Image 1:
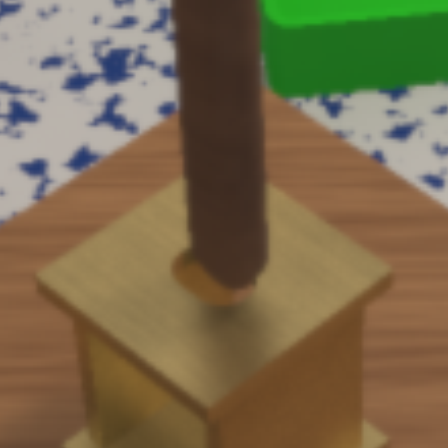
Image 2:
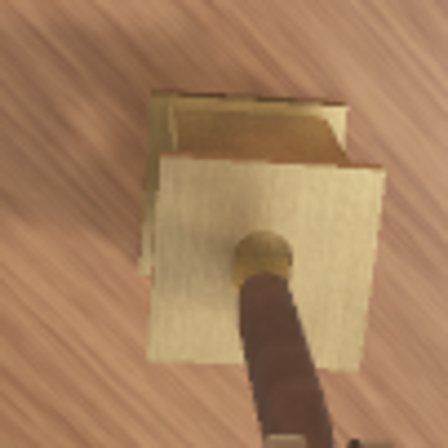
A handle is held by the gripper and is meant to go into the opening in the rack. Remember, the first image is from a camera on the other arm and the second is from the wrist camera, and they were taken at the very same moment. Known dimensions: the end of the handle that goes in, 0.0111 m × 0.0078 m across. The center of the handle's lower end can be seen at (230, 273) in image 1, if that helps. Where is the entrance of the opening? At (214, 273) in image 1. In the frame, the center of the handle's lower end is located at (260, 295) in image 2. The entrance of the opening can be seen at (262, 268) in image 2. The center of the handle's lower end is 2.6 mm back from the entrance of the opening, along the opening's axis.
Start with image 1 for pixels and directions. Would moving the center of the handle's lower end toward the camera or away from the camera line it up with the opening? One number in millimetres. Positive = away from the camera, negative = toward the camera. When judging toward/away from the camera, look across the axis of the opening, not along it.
+2.6
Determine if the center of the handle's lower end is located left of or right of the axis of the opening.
Right
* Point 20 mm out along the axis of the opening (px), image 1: (206, 161)
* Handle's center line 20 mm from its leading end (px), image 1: (223, 159)
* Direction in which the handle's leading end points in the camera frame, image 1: [-0.02, 0.68, 0.73]
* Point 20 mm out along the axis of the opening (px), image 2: (277, 322)
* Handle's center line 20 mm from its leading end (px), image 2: (276, 352)
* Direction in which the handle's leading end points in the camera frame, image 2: [0.03, -0.46, 0.89]
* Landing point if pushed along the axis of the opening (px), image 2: (259, 289)
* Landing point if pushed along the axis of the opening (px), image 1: (231, 287)
